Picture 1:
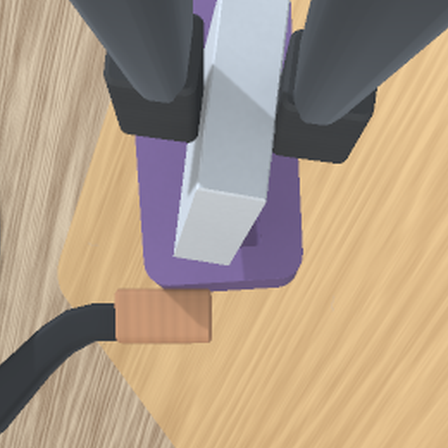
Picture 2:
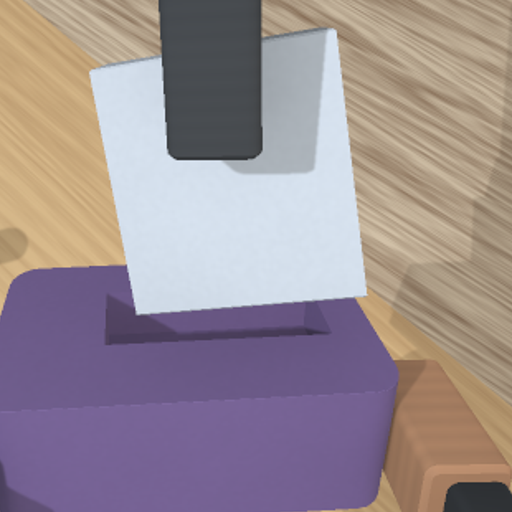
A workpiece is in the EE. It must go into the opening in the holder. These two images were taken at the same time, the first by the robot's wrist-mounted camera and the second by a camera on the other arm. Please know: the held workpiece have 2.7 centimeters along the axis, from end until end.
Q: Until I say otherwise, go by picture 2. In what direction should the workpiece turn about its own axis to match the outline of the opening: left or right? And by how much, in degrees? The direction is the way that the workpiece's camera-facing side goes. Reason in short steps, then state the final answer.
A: Across its leading end, its midline runs from x=143, y=298 to x=359, y=280
Matched to the opening, that would run from x=141, y=308 to x=353, y=271
So it's rolled about 11° left
So: 11° right
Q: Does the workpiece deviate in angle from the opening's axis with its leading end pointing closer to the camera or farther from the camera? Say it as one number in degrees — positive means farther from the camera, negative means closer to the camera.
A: -9
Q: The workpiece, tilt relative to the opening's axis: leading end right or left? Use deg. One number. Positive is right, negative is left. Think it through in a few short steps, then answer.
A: Leading end at x=247, y=289
10 mm back along its center line: x=233, y=203
If it were straight, that would be at x=251, y=209
The difference has a component of 17.6 px left
At about 9.71 px/mm, that's 17.6 / 9.71 = 1.8 mm
Its rear end leans asin(1.8 / 10) = 10° that way, so its leading end points right
So: 10
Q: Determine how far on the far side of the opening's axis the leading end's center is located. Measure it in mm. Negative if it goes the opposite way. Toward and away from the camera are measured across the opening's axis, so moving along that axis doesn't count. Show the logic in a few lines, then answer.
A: Picture 2: leading end at x=247, y=289, opening at x=213, y=312
Picture 1: leading end at x=211, y=177, opening at x=225, y=158
Let g be the gap along the axis, d the offset away from picture 2's camera, and s the offset to the right in picture 2
s ≈ 3.7 mm
In picture 2 it looks 2.6 mm out along the axis: 0.78 g + 0.63 d - 0.02 s = 2.6
In picture 1 it looks -2.2 mm across the axis (right is positive): 0.95 d - 0.3 s = -2.2
Solving: g = 4.4 mm, d = -1.1 mm
So: -1.1
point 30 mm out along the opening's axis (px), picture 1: x=215, y=96
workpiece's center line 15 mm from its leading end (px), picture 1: x=228, y=132
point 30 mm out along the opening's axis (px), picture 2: x=219, y=56
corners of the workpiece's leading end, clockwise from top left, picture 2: x=148, y=283, x=352, y=264, x=367, y=297, x=137, y=316
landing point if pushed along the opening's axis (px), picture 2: x=245, y=322
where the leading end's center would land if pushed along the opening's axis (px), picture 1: x=212, y=183
